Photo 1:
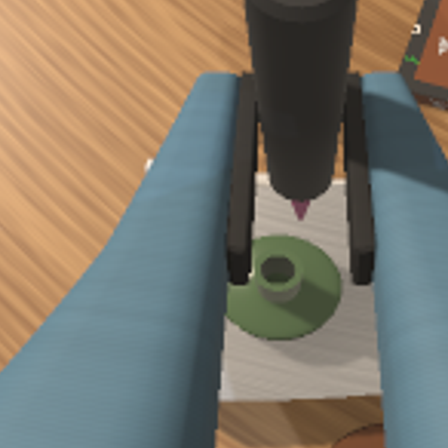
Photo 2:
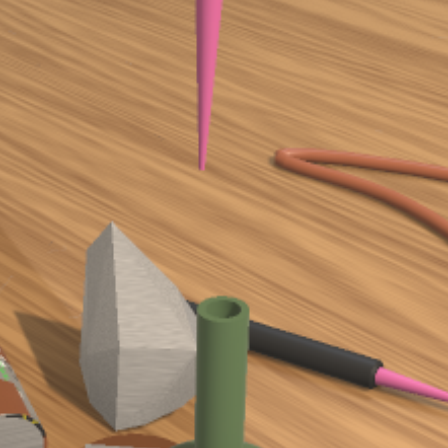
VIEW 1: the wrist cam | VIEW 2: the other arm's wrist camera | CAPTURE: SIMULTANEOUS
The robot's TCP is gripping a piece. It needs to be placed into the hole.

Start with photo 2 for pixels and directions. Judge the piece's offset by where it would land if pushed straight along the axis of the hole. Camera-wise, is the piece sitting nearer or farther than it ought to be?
nearer

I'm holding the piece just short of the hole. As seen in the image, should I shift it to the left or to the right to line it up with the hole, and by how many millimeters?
To the right, 5 mm

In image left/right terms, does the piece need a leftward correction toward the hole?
No

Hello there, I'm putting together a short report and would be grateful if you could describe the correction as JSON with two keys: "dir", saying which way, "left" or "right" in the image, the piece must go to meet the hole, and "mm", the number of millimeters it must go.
{"dir": "right", "mm": 5}
